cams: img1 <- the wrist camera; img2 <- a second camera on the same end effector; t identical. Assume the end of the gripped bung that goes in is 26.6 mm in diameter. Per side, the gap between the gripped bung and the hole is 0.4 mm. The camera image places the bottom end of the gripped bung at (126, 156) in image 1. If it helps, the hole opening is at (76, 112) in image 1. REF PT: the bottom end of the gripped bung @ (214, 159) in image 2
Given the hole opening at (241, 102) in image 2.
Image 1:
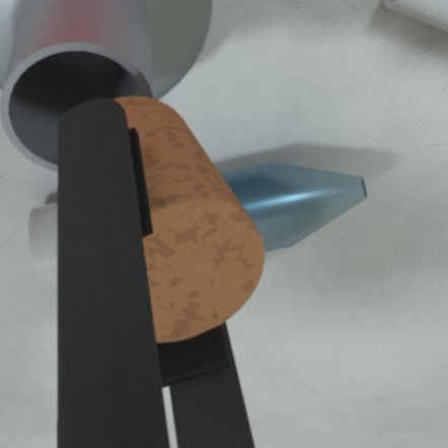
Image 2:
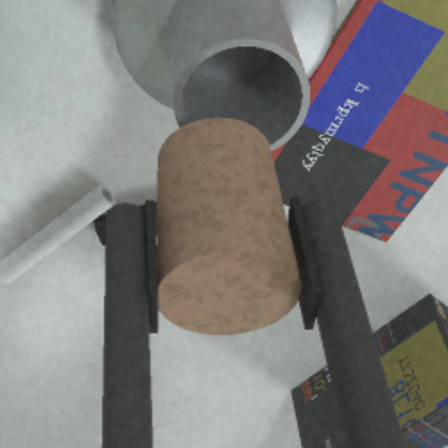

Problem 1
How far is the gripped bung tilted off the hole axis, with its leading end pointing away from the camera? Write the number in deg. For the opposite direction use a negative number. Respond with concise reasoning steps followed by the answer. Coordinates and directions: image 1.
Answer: Leading end at (126, 156)
30 mm back along its center line: (162, 248)
If it were straight, that would be at (126, 264)
The difference has a component of 14.9 px nearer to the camera
At about 4.63 px/mm, that's 14.9 / 4.63 = 3.2 mm
Its back end leans asin(3.2 / 30) = 6° that way, so its leading end points further from the camera
Answer: 6
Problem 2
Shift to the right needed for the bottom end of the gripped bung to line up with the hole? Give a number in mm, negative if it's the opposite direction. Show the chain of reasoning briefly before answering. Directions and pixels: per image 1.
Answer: Leading end at (126, 156), hole at (76, 112)
Gap along the axis ≈ 11.4 mm
Pushed straight in, it lands at (126, 123)
Its miss has a component of 50.7 px to the right
Scale that way ≈ 5.01 px/mm
Offset = 50.7 / 5.01 = 10.1 mm
Answer: -10.1
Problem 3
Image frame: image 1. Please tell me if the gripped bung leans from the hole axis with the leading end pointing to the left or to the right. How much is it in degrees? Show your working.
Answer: Leading end at (126, 156)
30 mm back along its center line: (162, 248)
If it were straight, that would be at (126, 264)
The difference has a component of 34.9 px to the right
At about 6.3 px/mm, that's 34.9 / 6.3 = 5.5 mm
Its back end leans asin(5.5 / 30) = 11° that way, so its leading end points to the left
Answer: 11° left
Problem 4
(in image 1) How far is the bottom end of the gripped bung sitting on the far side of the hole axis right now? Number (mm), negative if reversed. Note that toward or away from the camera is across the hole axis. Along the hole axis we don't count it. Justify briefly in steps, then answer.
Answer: Image 1: leading end at (126, 156), hole at (76, 112)
Image 2: leading end at (214, 159), hole at (241, 102)
Let g be the gap along the axis, d the offset away from image 1's camera, and s the offset to the right in image 1
s ≈ 10.1 mm
In image 1 it looks 7.6 mm out along the axis: 0.53 g + 0.84 d - 0.05 s = 7.6
In image 2 it looks 10.9 mm out along the axis: 0.5 g - 0.58 d + 0.64 s = 10.9
Solving: g = 11.6 mm, d = 2.3 mm
Answer: 2.3
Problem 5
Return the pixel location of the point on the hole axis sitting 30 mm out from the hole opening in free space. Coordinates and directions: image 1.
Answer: (68, 206)
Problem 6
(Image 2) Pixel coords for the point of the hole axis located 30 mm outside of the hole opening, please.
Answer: (257, 178)
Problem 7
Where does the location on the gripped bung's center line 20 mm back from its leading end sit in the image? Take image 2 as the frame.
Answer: (221, 229)
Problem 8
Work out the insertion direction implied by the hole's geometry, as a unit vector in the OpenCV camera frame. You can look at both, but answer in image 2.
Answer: [-0.03, -0.63, 0.78]
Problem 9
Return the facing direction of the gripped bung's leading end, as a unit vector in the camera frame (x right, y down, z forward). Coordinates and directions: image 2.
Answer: [-0.04, -0.78, 0.62]
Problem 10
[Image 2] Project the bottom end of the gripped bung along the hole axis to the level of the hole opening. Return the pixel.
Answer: (210, 132)
